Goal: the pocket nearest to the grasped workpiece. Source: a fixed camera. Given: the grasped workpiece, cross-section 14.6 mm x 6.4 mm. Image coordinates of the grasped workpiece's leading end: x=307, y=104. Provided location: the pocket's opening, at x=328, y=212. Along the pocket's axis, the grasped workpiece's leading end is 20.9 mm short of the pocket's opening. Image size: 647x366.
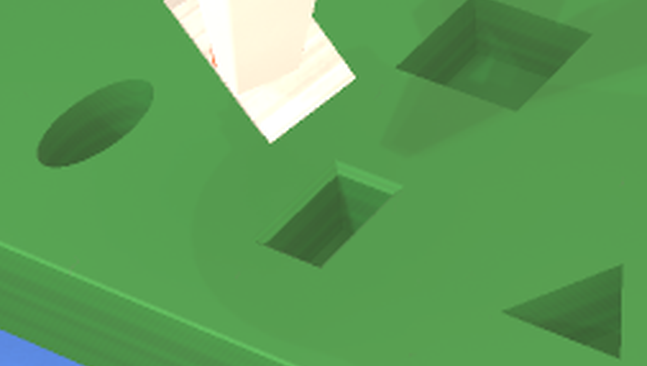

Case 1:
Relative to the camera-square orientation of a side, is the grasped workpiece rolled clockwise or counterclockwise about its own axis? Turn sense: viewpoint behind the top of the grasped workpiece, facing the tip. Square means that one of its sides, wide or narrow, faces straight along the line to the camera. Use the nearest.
counterclockwise
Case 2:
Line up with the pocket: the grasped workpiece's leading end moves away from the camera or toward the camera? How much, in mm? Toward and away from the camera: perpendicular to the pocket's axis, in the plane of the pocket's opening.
away, 1.5 mm
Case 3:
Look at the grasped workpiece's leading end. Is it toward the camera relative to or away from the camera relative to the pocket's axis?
toward
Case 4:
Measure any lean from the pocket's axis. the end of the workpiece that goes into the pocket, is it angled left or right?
right
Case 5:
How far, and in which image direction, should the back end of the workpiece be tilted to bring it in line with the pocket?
28° to the right
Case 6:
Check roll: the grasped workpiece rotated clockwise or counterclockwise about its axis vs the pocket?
clockwise
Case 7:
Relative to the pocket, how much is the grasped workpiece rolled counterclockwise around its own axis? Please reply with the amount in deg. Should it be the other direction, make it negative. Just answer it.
-32
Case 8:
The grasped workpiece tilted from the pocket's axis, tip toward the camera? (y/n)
yes
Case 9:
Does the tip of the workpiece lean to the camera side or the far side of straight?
It leans to the camera side, by 14°.
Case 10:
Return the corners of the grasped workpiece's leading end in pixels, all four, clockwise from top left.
x=259, y=131, x=343, y=67, x=356, y=78, x=270, y=143
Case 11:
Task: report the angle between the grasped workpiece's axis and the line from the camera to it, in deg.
69 degrees
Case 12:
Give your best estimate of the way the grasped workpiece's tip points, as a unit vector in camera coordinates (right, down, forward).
[0.50, 0.79, 0.34]
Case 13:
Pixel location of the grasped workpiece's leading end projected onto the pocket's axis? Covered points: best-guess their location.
x=317, y=97
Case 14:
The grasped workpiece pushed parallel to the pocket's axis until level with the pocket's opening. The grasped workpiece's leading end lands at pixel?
x=318, y=220
